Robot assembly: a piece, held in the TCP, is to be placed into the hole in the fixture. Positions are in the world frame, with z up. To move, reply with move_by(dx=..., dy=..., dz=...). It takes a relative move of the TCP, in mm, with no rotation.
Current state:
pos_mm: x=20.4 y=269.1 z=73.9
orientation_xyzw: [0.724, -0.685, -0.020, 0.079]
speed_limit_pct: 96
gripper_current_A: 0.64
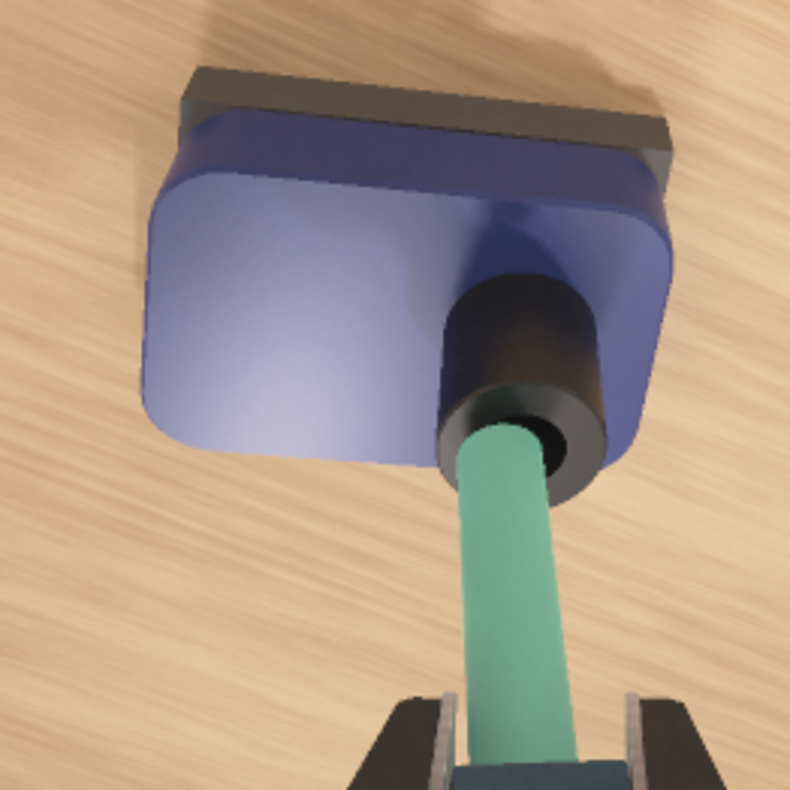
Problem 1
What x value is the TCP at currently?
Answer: 20.4 mm
